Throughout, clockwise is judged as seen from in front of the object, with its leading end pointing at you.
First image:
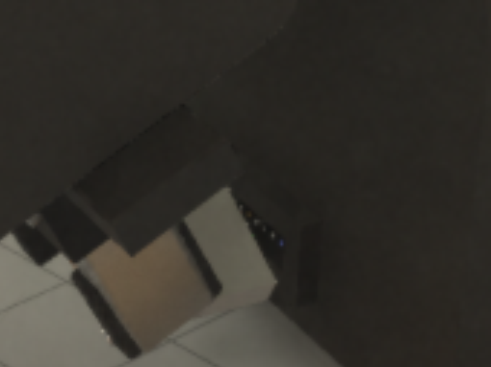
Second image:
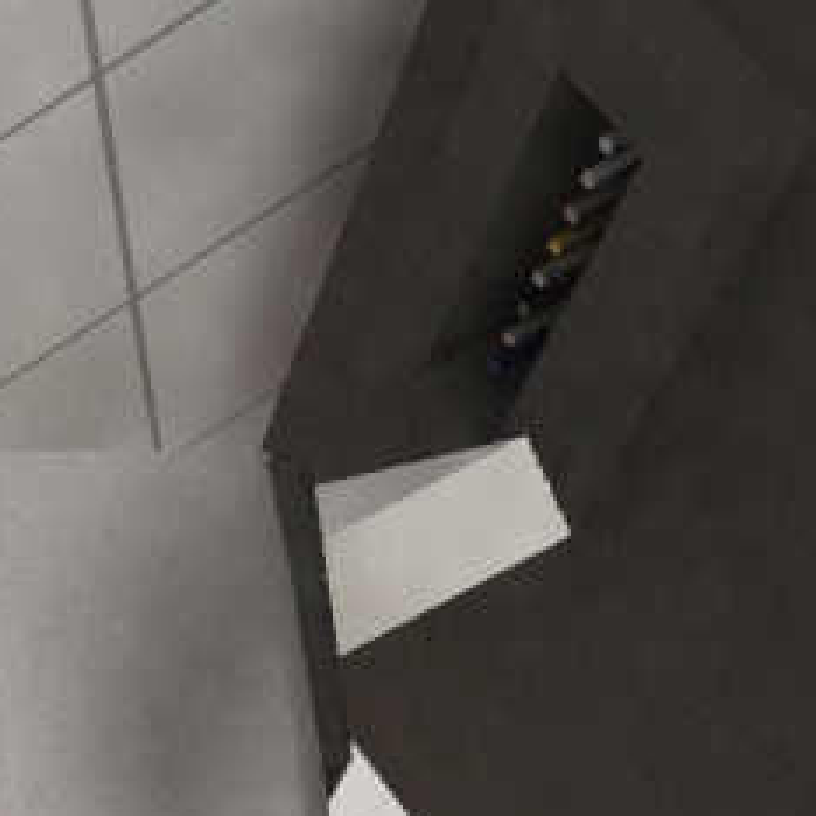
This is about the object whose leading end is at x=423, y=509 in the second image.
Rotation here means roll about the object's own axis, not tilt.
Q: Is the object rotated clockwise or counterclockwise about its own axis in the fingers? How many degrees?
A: 28 degrees counterclockwise
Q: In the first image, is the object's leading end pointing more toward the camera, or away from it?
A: Away
